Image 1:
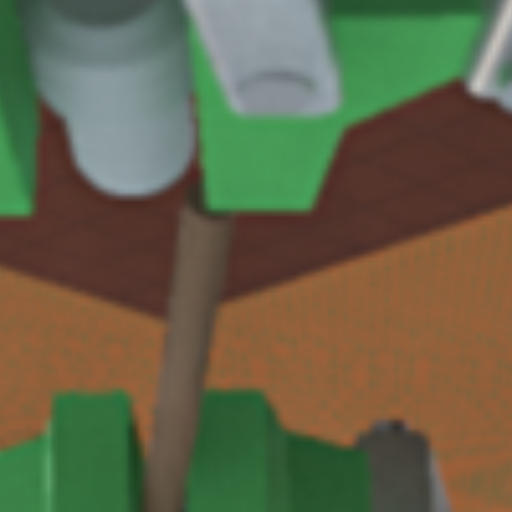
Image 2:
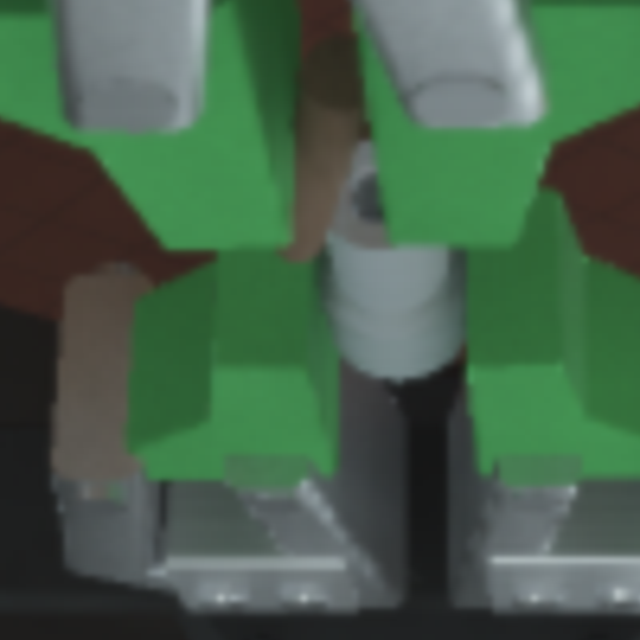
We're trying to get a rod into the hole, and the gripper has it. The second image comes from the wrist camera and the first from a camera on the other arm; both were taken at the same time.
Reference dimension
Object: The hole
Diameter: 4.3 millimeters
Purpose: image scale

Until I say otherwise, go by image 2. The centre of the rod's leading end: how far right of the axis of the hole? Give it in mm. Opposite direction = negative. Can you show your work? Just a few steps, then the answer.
Tip at (298, 235), hole at (381, 193)
Gap along the axis ≈ 1.8 mm
Pushed straight in, it lands at (301, 245)
Its miss has a component of 88.6 px left
Scale that way ≈ 13.54 px/mm
Offset = 88.6 / 13.54 = 6.5 mm
Answer: -6.5
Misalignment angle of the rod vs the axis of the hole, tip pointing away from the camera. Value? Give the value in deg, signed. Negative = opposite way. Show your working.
If it were straight, the rod would be seen about 26° from end-on
It's seen about 9° from end-on
Its tail end leans 26 - 9 = 17° toward the camera, so its tip points away from the camera
Answer: 17
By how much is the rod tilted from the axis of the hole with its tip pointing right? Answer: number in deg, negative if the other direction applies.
-5
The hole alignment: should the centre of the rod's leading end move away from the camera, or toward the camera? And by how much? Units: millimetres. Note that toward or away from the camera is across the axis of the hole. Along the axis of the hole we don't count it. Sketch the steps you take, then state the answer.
Image 2: tip at (298, 235), hole at (381, 193)
Image 1: tip at (211, 199), hole at (134, 140)
Let g be the gap along the axis, d the offset away from image 2's camera, and s the offset to the right in image 2
s ≈ -6.5 mm
In image 2 it looks -2.0 mm out along the axis: 0.44 g + 0.9 d + 0.04 s = -2.0
In image 1 it looks 5.5 mm out along the axis: 0.46 g - 0.82 d - 0.34 s = 5.5
Solving: g = 2.0 mm, d = -2.9 mm
Answer: away, 2.9 mm
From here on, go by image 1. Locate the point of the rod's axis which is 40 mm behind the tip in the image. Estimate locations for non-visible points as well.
(165, 479)
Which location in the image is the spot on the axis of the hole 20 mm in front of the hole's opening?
(153, 245)
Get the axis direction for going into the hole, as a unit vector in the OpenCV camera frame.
[0.00, -0.37, -0.93]
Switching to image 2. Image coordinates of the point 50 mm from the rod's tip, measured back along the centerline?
(339, 81)
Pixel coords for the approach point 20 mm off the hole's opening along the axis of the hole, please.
(360, 61)
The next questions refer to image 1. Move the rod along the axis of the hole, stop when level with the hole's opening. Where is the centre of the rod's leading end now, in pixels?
(210, 188)
